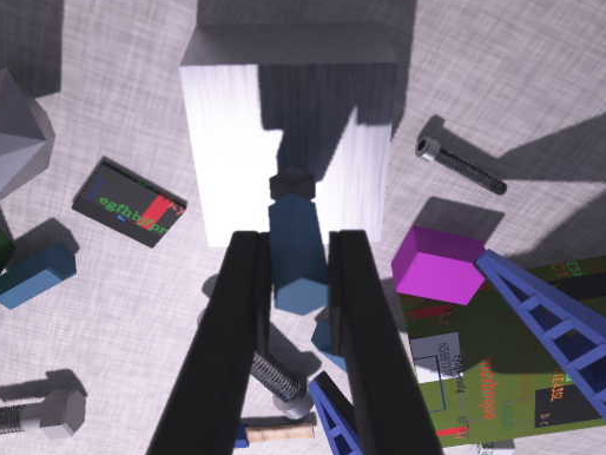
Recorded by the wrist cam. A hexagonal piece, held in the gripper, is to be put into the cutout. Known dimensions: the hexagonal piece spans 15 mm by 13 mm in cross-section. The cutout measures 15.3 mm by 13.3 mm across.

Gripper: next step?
Tilt the hexagonal piece's back end 5 deg left, pivoting on its tip. Move the hexagonal piece 2.7 mm toward the camera. Then push it straight in.
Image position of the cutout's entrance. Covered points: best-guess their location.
(292, 188)
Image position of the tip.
(291, 212)
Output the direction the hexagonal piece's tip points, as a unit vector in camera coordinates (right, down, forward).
[-0.11, -0.58, 0.81]
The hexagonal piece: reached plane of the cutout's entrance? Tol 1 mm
No
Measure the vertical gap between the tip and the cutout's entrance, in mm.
7.5
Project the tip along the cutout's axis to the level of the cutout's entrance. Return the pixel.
(291, 195)
